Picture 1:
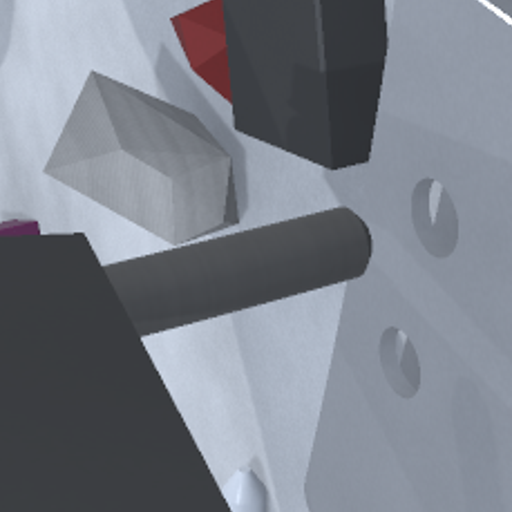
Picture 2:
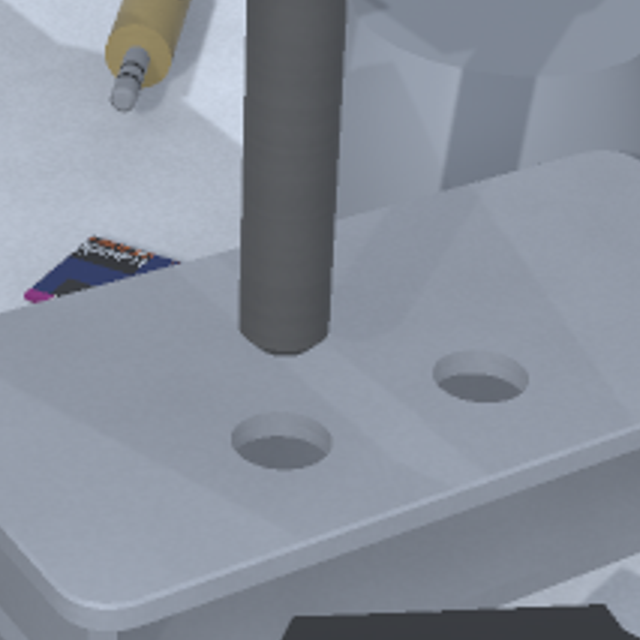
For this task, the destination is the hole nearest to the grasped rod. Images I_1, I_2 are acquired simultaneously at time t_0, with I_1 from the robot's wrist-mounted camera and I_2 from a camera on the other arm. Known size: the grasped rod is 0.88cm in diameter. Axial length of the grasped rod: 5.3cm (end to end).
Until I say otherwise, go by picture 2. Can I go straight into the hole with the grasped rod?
Yes. It's lined up and straight, so push it straight in.
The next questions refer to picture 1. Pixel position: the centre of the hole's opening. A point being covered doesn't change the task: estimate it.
(434, 218)
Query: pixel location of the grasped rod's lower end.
(359, 239)
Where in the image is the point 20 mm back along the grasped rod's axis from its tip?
(213, 278)
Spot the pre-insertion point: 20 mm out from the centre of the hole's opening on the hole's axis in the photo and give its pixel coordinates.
(298, 255)
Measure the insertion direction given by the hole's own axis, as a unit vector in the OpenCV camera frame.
[0.95, -0.21, 0.23]
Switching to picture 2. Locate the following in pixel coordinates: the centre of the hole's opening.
(281, 440)
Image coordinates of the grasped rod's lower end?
(283, 340)
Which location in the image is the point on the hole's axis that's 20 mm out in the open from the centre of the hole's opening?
(288, 263)
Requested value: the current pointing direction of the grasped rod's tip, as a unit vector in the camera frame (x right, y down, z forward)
[-0.07, 0.74, 0.67]
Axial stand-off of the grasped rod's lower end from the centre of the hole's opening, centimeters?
1.14 cm
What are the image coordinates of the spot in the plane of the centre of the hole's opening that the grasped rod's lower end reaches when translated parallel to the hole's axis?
(279, 439)
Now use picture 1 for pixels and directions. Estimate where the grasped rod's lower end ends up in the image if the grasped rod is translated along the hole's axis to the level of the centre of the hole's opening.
(435, 218)
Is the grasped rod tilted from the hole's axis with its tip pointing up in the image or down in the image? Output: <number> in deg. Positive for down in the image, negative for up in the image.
0
